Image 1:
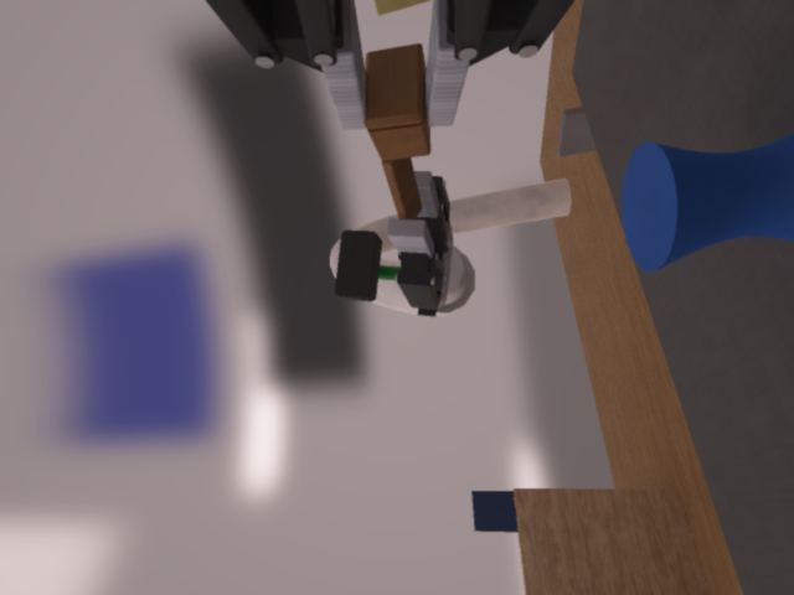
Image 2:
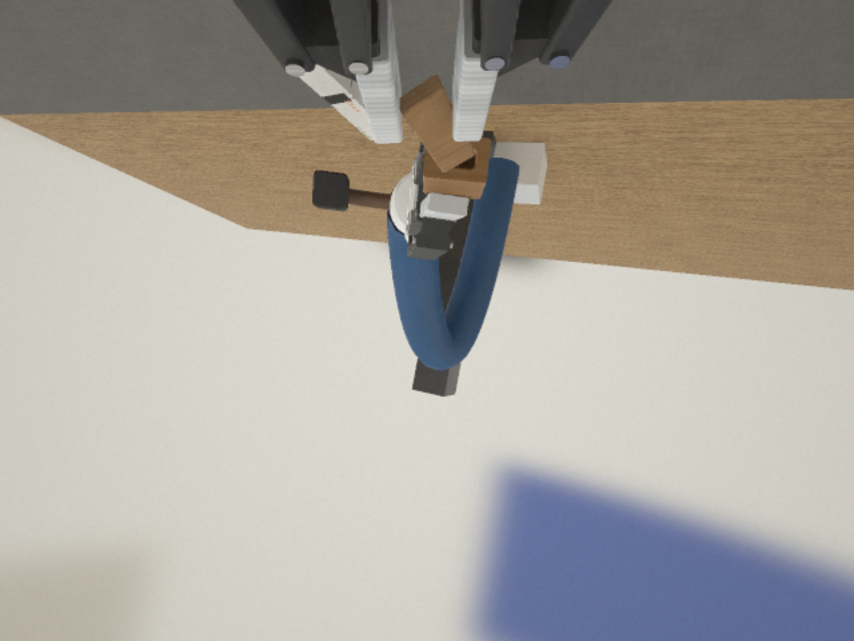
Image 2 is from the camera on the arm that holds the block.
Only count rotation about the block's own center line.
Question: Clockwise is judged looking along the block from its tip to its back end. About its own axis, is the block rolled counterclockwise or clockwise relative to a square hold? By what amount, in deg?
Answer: clockwise, 21°
